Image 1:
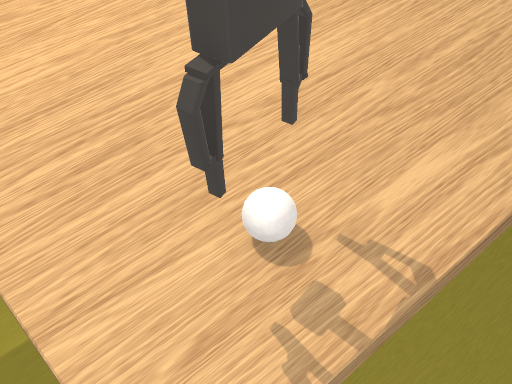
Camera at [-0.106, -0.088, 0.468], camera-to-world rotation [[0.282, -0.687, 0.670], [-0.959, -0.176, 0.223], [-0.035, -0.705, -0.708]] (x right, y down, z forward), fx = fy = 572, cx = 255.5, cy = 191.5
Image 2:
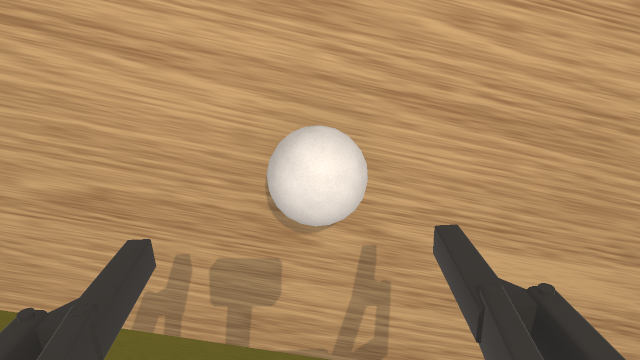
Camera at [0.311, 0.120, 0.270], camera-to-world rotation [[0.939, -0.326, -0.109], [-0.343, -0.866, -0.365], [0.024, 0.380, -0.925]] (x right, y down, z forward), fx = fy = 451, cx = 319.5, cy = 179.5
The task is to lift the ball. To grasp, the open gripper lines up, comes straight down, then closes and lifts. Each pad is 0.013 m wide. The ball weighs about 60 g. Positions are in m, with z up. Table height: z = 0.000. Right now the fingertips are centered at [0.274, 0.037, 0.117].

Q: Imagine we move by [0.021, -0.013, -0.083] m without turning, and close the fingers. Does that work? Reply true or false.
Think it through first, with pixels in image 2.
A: Open fingertips: [245, 182] and [437, 173]
Their height above the table: 0.034 m
Way in: clear.
The fingers overlap it by 0.024 m from their tips.
Width at the pads: 0.055 m
Once gripped, the pads press on it about 10° from head-on.
Weight: about 60 g
Center of mass: [317, 176], 0.001 m horizontally from the middle of where it's gripped
The pads can hold that.
Answer: true
